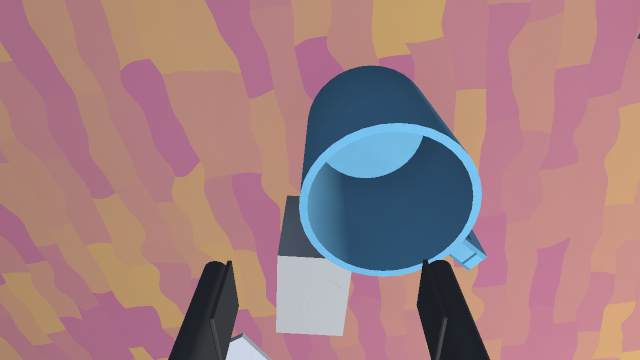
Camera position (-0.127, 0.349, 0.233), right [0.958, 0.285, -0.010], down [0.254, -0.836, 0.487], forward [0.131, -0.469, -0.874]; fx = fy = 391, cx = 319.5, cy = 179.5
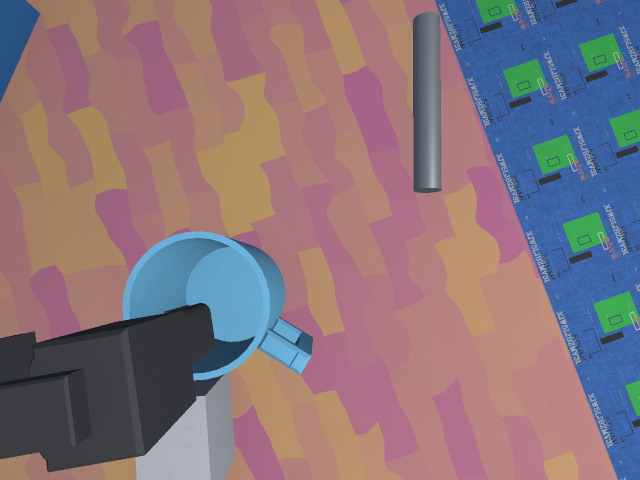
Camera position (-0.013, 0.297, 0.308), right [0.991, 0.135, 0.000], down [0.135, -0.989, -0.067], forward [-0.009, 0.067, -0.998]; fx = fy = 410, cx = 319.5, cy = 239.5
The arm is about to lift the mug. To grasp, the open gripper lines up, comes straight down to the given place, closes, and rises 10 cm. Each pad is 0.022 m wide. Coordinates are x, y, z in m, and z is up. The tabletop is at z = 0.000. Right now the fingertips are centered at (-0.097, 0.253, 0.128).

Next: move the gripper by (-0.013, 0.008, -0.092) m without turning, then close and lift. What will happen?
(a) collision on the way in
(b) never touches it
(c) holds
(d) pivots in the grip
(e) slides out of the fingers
c

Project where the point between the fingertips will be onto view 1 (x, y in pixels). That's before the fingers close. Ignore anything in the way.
(308, 148)

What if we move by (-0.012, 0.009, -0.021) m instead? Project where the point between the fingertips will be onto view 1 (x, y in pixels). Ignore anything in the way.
(304, 222)

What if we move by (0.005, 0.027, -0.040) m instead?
(358, 170)

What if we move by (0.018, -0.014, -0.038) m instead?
(355, 254)

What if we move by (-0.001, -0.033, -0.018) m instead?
(302, 307)

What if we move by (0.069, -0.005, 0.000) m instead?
(494, 330)

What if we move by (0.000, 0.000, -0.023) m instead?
(326, 243)

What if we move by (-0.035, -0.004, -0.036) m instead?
(246, 211)

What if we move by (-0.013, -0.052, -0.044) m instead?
(273, 288)
